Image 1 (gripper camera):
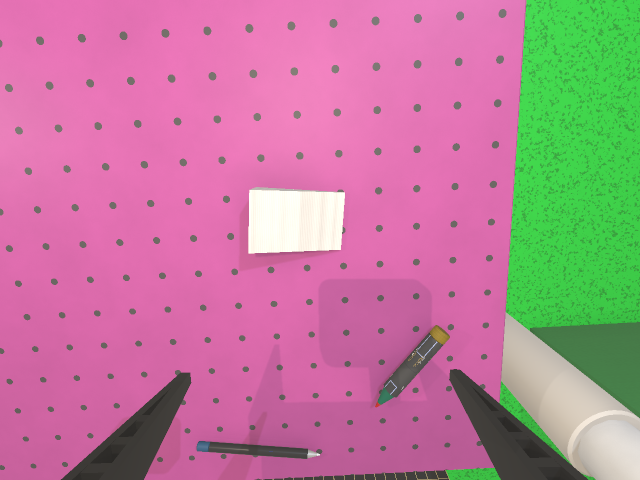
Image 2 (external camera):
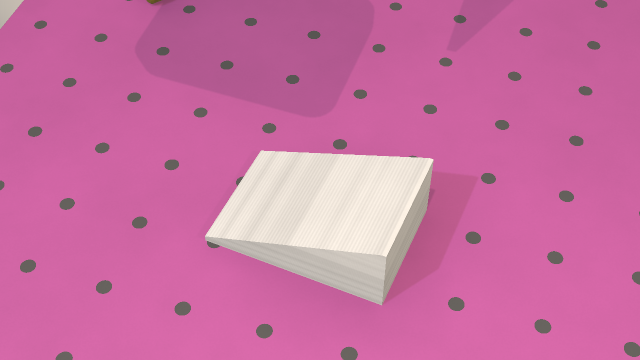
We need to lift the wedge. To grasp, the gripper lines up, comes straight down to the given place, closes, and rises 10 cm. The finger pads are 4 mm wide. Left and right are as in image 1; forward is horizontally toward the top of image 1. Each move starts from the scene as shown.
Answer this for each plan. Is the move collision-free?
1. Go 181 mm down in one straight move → Yes.
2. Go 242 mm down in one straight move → No.
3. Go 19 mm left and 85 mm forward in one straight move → Yes.
